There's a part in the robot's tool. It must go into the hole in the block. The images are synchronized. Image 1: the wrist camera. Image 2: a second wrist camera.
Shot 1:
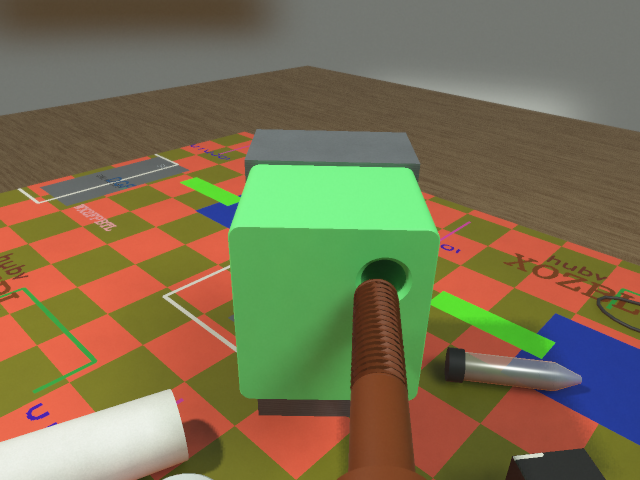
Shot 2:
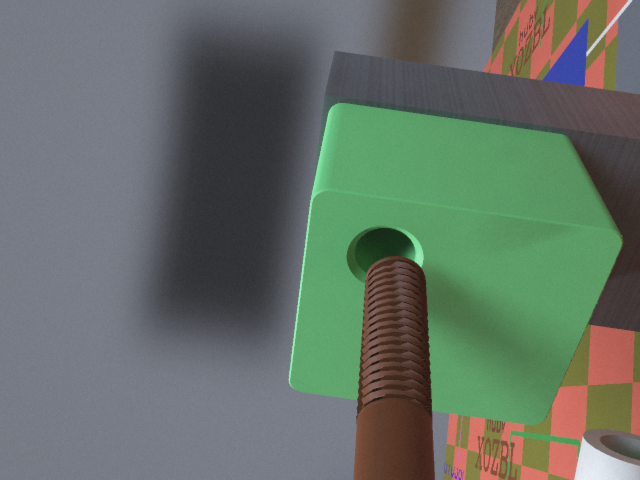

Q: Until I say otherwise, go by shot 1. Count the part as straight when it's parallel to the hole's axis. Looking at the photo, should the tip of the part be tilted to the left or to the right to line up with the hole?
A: To the left.
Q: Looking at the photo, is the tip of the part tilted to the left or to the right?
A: To the right.
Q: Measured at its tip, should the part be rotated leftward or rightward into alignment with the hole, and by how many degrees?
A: Leftward, 4°
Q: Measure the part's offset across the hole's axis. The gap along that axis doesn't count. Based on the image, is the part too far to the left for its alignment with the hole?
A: Yes
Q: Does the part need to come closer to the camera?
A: Yes.
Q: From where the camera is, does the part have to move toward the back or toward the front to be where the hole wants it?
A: front
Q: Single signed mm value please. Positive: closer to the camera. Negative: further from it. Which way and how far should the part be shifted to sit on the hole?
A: 2.7
